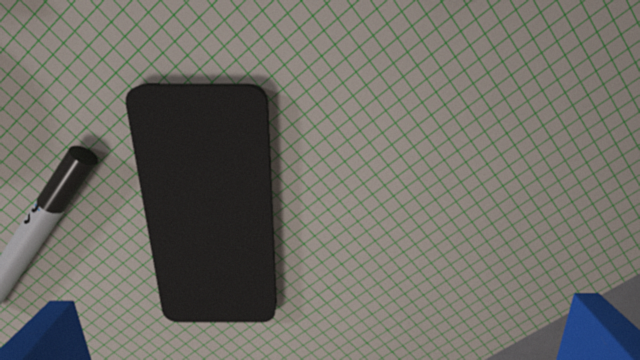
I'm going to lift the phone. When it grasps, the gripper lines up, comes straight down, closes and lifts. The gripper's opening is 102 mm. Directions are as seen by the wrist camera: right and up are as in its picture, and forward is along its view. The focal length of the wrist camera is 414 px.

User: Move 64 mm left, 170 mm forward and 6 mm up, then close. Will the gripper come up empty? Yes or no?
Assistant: No

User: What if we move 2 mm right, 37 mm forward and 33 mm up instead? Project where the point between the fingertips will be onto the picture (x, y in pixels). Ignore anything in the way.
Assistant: (328, 182)

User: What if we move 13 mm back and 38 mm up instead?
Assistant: (324, 159)
